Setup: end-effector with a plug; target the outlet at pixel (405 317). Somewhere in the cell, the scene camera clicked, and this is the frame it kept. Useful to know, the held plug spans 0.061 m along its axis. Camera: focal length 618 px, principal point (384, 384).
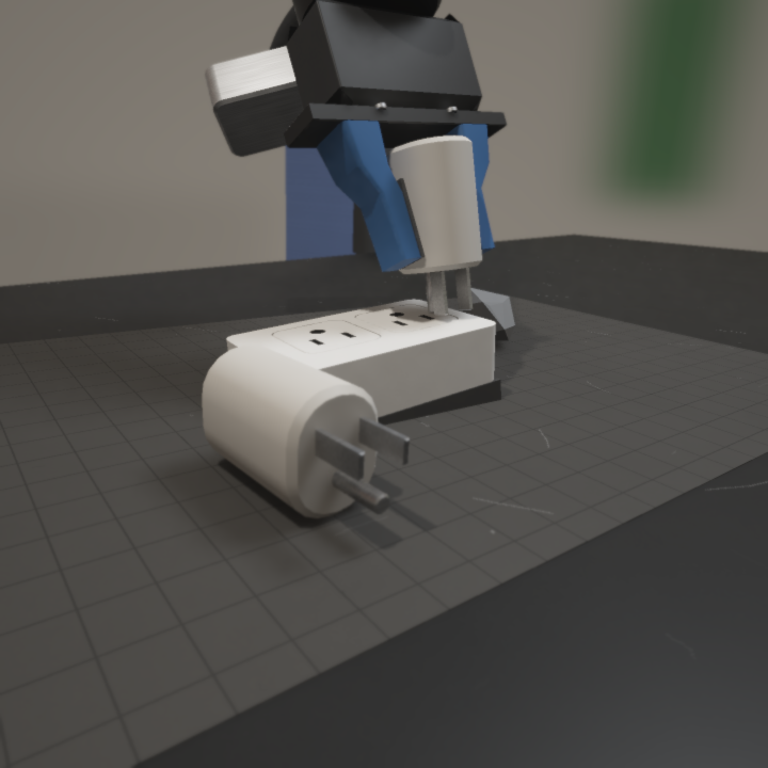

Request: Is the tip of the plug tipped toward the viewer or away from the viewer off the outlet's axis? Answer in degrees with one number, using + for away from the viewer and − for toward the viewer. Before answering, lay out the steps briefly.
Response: If it were straight, the plug would be seen about 75° from end-on
It's seen about 84° from end-on
Its back end leans 84 - 75 = 9° away from the viewer, so its tip points toward the viewer
=> -9
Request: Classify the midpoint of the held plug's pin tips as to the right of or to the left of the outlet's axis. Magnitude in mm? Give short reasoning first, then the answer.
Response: Tip at (444, 312), outlet at (405, 317)
Gap along the axis ≈ 1.6 mm
Pushed straight in, it lands at (444, 316)
Its miss has a component of 38.9 px to the right
Scale that way ≈ 2.59 px/mm
Offset = 38.9 / 2.59 = 15.0 mm
=> right, 15.0 mm
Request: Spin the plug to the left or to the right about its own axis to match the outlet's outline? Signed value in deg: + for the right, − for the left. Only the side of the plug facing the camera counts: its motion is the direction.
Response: -4
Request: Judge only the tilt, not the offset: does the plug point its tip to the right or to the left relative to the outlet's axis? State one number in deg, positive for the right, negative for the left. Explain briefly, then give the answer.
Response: Tip at (444, 312)
50 mm back along its center line: (430, 177)
If it were straight, that would be at (444, 175)
The difference has a component of 13.1 px to the left
At about 2.77 px/mm, that's 13.1 / 2.77 = 4.7 mm
Its back end leans asin(4.7 / 50) = 5° that way, so its tip points to the right
=> 5
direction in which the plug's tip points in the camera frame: [0.12, 0.97, 0.20]
